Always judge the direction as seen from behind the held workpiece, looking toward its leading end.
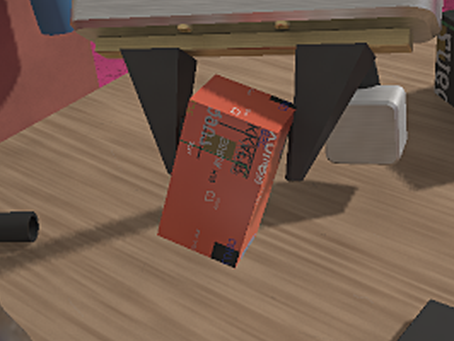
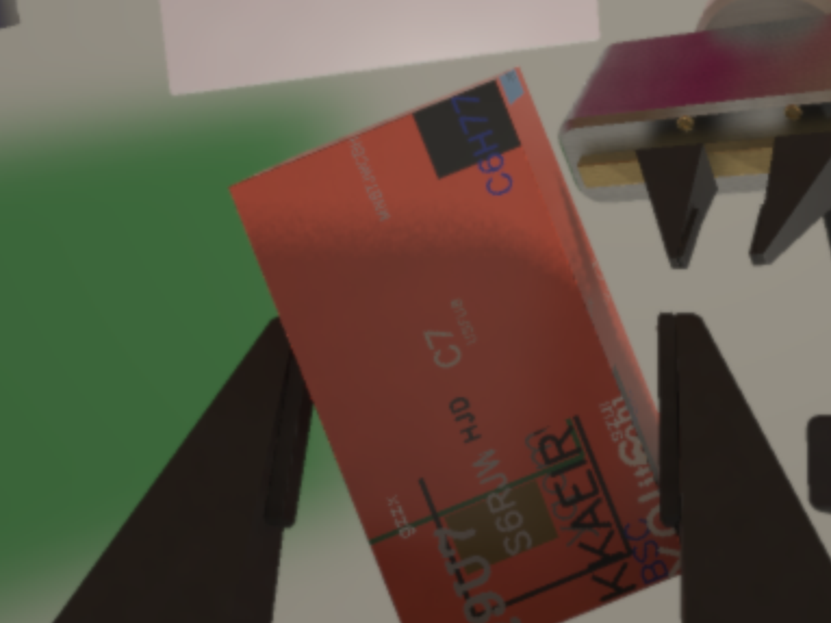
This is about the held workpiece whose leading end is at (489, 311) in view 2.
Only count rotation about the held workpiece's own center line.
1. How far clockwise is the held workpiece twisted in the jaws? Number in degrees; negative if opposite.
-22

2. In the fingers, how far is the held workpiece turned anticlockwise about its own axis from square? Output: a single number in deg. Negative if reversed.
22
